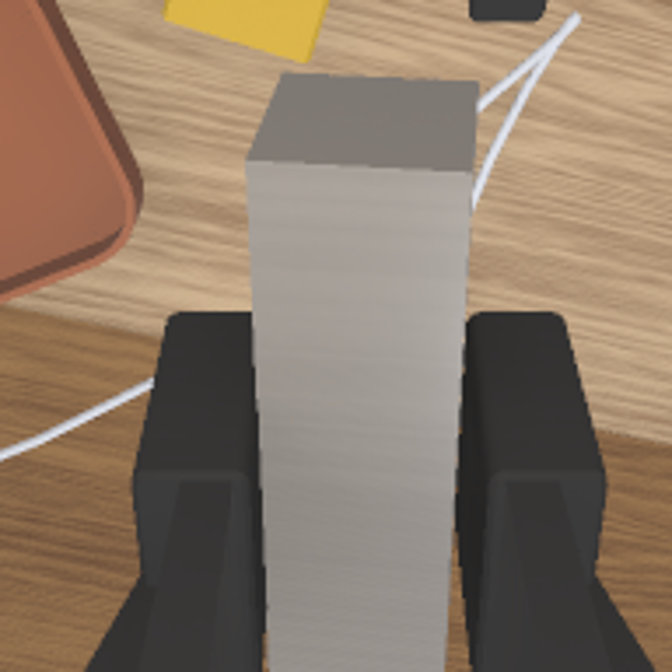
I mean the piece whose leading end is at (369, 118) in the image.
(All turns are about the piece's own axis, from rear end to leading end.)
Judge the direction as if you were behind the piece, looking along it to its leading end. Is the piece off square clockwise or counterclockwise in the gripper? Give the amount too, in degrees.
7 degrees counterclockwise
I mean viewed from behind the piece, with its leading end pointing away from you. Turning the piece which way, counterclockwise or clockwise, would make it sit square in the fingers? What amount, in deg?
7 degrees clockwise
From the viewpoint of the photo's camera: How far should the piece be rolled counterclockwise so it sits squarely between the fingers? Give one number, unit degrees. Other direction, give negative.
7
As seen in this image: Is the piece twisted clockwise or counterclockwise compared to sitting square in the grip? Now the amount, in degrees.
7 degrees clockwise
